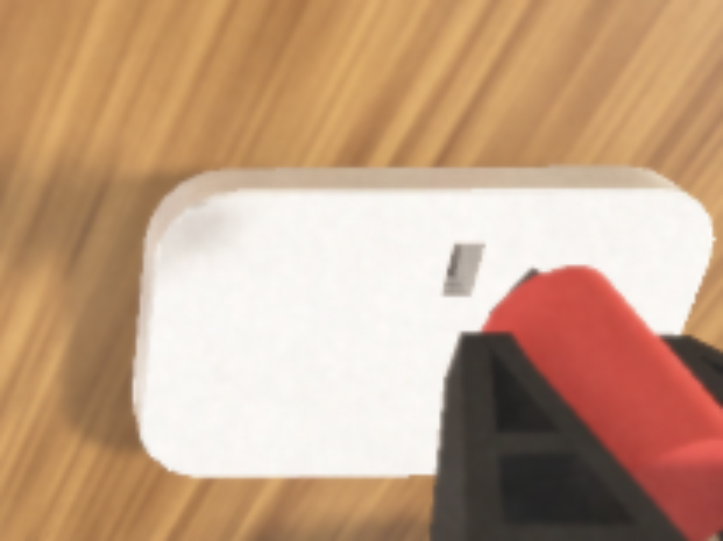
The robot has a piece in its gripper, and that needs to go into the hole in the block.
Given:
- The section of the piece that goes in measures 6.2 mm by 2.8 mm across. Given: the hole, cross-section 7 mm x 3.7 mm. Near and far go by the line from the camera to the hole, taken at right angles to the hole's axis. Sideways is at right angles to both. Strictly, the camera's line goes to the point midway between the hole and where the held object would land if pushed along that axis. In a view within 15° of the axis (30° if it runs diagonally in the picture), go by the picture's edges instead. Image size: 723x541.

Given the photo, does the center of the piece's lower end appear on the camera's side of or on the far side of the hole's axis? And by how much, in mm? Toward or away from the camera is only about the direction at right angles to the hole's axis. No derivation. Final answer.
camera's side, 6.5 mm
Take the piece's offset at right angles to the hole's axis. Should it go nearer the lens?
No
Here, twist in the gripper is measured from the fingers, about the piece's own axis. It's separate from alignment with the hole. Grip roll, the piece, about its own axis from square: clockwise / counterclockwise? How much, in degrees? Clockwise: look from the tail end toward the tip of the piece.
clockwise, 26°
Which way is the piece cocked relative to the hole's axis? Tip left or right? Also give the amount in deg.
right, 3°
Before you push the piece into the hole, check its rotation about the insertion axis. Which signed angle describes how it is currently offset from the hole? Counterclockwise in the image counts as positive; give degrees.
-28°
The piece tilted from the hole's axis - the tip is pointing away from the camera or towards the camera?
towards
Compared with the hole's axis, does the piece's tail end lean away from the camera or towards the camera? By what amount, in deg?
away, 3°
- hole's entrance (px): (462, 270)
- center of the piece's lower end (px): (519, 295)
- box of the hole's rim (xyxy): [440, 242, 486, 297]
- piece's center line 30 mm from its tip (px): (667, 498)
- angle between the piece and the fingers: 0°
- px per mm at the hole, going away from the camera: 7.2
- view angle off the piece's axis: 40°
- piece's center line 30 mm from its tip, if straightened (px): (677, 475)
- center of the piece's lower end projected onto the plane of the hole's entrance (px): (451, 218)
